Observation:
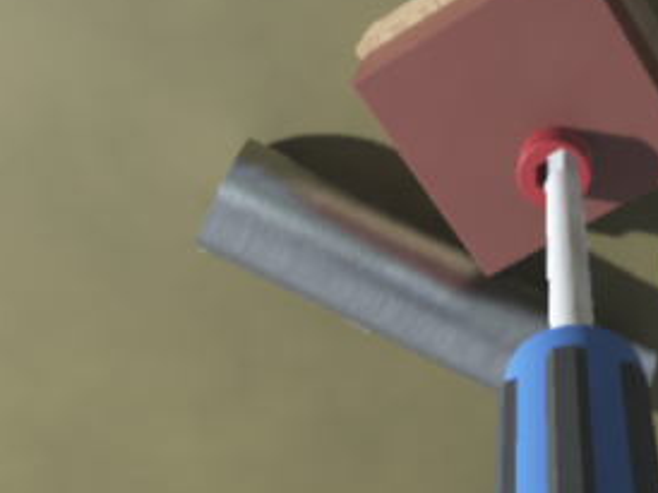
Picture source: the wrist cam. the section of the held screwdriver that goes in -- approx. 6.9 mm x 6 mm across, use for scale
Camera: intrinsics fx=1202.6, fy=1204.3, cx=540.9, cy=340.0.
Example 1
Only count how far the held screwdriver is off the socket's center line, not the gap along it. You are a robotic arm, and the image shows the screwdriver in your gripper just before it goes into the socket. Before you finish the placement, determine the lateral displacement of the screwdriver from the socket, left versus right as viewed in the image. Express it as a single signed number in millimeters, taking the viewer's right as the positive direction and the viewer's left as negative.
+1.5 mm
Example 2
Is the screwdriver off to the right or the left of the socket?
It's off to the right.
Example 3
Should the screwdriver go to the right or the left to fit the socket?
It should go to the left.
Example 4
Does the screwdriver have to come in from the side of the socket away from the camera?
No
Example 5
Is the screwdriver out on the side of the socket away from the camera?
No
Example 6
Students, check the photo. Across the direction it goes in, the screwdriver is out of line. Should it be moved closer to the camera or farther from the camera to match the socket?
Farther
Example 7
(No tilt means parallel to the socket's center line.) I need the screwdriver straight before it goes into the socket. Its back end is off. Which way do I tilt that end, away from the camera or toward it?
Toward the camera.
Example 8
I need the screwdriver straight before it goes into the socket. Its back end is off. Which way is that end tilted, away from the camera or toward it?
Away from the camera.
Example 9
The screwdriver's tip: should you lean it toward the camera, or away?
away
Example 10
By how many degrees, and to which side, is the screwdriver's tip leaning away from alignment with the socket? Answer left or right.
4 degrees, left
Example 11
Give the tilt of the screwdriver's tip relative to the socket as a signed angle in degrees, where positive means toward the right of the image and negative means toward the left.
-4°
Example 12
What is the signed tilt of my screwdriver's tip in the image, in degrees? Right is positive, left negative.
-4°
